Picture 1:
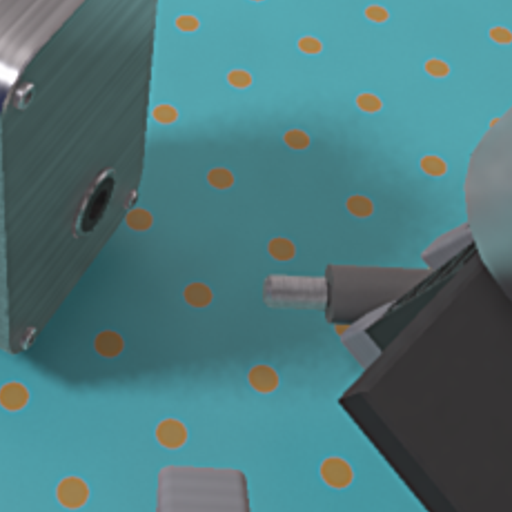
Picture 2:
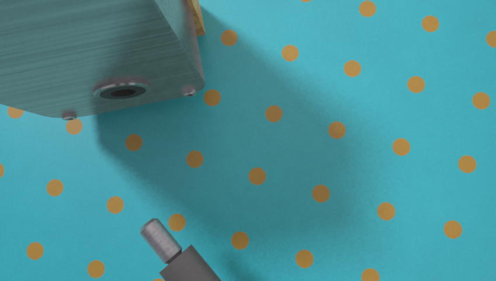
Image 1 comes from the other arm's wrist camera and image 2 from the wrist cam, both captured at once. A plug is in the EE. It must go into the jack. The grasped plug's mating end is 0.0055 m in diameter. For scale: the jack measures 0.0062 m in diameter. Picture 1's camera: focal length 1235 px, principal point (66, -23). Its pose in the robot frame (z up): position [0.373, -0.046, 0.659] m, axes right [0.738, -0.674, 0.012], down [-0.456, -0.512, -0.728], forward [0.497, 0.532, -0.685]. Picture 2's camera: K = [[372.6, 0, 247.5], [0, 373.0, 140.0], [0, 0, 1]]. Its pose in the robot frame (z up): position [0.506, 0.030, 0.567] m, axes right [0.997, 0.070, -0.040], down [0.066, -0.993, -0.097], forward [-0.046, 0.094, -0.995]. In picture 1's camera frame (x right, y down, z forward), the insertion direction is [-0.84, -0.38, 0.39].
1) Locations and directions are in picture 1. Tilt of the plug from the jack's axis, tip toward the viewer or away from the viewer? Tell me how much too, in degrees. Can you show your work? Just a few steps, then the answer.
If it were straight, the plug would be seen about 81° from end-on
It's seen about 98° from end-on
Its tail end leans 98 - 81 = 17° away from the viewer, so its tip points toward the viewer
Answer: Toward, 17 degrees
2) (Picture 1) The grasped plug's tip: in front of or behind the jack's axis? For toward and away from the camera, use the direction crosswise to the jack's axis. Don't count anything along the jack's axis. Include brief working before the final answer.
Picture 1: tip at (264, 290), jack at (97, 204)
Picture 2: tip at (146, 223), jack at (123, 92)
Let g be the gap along the axis, d the offset away from picture 1's camera, and s the offset downward in picture 1
s ≈ -0.2 mm
In picture 1 it looks 32.0 mm out along the axis: 0.96 g + 0.29 d = 32.0
In picture 2 it looks 0.6 mm across the axis (right is positive): 0.78 d - 0.63 s = 0.6
Solving: g = 33.1 mm, d = 0.6 mm
Answer: Behind
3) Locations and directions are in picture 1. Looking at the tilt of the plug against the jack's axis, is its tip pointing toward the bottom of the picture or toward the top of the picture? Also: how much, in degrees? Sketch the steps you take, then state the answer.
Tip at (264, 290)
20 mm back along its center line: (381, 296)
If it were straight, that would be at (373, 348)
The difference has a component of 50.4 px toward the top of the picture
At about 6.0 px/mm, that's 50.4 / 6.0 = 8.4 mm
Its tail end leans asin(8.4 / 20) = 25° that way, so its tip points toward the bottom of the picture
Answer: Down, 25 degrees
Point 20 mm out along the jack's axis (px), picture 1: (195, 255)
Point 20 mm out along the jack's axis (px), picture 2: (135, 170)
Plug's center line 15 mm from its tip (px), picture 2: (186, 271)
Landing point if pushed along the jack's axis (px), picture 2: (125, 92)
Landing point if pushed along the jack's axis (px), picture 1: (99, 204)
